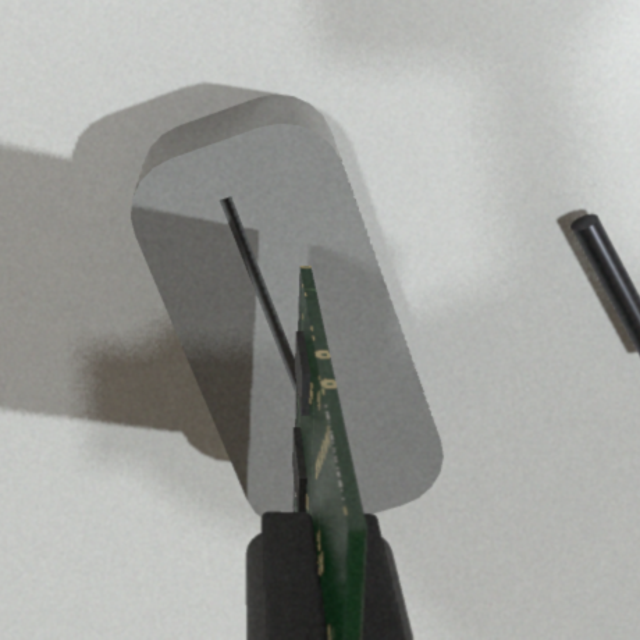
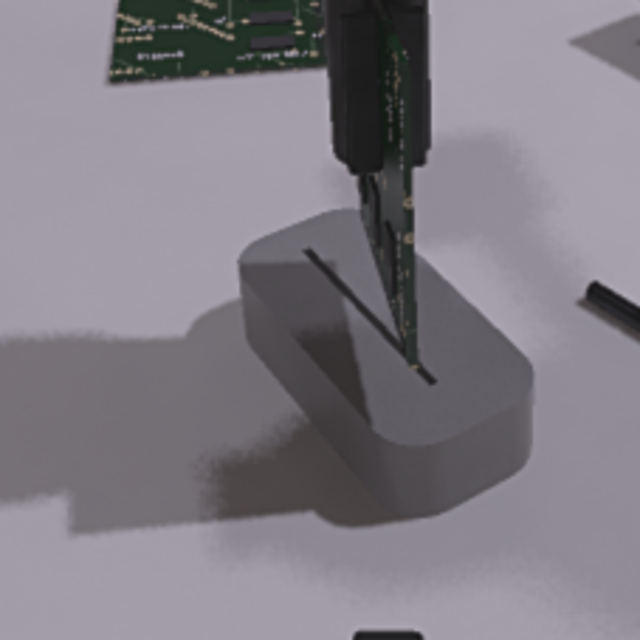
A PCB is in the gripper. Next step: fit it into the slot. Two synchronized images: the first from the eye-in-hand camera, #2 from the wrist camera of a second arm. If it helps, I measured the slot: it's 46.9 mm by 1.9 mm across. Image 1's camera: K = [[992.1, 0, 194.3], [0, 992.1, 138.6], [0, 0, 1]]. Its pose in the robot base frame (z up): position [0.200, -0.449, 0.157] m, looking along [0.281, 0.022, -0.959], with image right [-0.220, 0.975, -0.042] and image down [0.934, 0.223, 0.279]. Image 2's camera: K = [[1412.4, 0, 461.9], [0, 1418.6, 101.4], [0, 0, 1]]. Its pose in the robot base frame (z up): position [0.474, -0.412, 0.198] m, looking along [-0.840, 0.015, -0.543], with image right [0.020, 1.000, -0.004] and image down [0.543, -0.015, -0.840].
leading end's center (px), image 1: (300, 416)
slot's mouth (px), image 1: (278, 333)
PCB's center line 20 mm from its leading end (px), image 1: (311, 498)
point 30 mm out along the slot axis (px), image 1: (287, 444)
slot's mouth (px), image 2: (366, 312)
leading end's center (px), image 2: (387, 287)
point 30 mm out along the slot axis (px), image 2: (359, 185)
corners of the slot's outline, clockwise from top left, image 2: (302, 250), (310, 247), (438, 381), (429, 385)
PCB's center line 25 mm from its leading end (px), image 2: (382, 172)
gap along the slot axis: 11.7 mm
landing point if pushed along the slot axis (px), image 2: (389, 335)
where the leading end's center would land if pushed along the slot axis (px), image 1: (296, 375)
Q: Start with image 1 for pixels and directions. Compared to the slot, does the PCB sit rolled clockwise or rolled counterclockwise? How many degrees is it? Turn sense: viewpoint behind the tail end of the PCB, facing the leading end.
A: 21 degrees clockwise
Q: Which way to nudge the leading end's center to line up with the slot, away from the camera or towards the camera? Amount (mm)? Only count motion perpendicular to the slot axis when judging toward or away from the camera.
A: 7.6 mm towards
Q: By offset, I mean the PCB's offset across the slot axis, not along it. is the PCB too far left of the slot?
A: no
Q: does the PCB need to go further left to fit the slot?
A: yes
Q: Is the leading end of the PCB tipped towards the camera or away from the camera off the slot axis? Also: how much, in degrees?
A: 2 degrees away
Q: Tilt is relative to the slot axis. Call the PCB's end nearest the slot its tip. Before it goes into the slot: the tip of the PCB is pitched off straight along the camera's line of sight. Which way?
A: Away from the lens
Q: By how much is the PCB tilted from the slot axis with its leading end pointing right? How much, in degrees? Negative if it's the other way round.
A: -1
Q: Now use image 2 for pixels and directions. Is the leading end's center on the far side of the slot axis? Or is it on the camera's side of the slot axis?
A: camera's side
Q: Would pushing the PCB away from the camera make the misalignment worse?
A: No
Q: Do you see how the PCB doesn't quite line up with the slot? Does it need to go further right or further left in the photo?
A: It needs to go further left.
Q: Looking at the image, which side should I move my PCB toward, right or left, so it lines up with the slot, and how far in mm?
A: Left, 4.1 mm
